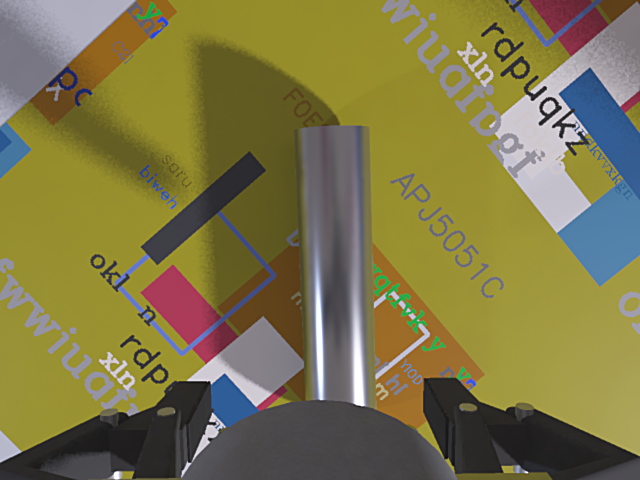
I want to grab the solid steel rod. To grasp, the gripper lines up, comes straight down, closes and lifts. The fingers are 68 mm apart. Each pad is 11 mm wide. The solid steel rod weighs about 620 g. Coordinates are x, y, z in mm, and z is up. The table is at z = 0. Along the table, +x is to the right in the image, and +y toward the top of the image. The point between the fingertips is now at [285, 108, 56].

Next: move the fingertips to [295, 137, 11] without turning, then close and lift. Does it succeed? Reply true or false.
true

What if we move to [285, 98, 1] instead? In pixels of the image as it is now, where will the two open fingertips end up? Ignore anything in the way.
[238, 364] and [395, 362]

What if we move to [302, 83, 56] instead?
[263, 468] and [471, 465]
